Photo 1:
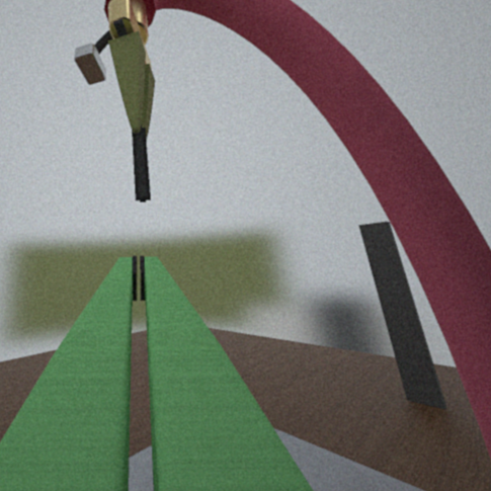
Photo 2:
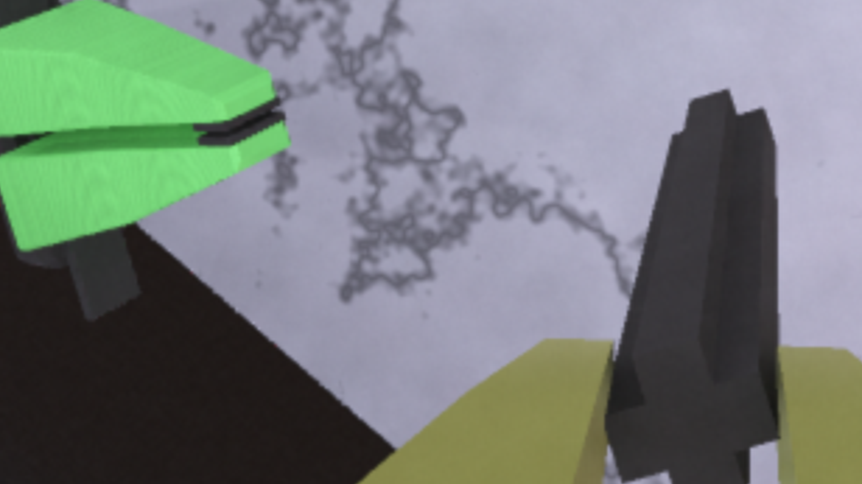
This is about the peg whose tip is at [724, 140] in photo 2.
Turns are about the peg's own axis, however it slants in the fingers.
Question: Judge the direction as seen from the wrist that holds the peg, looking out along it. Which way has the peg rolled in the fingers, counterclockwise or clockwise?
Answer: Counterclockwise
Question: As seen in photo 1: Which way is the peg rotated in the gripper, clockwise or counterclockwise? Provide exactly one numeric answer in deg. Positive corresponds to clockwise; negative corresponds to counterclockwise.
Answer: 19
